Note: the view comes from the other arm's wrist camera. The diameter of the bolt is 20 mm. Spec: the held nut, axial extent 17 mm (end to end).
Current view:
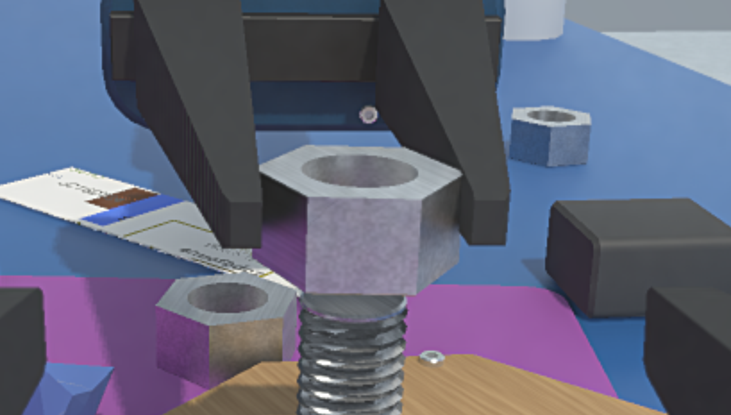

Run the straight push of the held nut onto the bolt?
Yes. It's lined up and straight, so push it straight on.
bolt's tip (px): (353, 295)
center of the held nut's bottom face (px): (355, 261)
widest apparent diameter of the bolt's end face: 100 px
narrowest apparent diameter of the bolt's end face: 37 px
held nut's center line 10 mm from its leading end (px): (358, 208)
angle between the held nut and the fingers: 86.9°
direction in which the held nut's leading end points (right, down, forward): [-0.04, 0.95, 0.32]
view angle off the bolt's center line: 68.1°
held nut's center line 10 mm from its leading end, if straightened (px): (358, 208)
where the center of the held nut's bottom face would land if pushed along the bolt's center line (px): (354, 295)
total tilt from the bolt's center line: 0.2°
